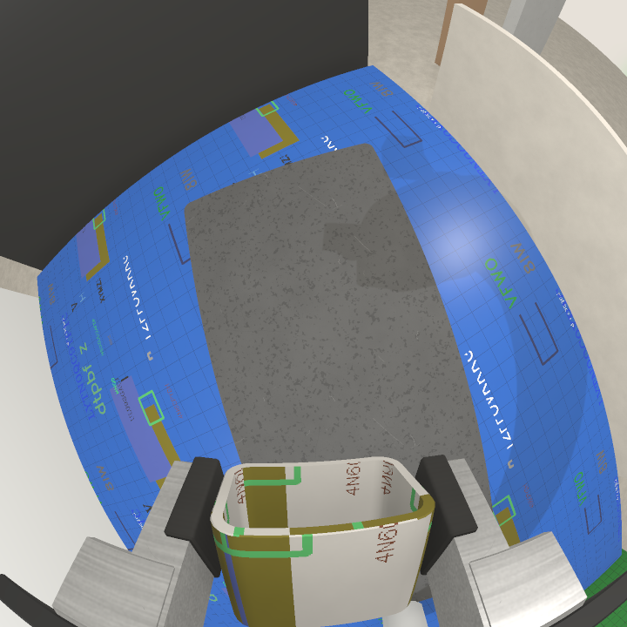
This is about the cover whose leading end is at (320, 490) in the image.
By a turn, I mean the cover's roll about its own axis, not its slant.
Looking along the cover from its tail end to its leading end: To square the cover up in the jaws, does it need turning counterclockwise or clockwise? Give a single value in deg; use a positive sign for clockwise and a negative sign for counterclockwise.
-6

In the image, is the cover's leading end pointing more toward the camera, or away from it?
Toward

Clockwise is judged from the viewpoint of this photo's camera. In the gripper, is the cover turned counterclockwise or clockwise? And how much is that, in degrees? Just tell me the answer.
Counterclockwise, 6°

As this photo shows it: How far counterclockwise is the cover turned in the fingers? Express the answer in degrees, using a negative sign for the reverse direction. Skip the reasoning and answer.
+6
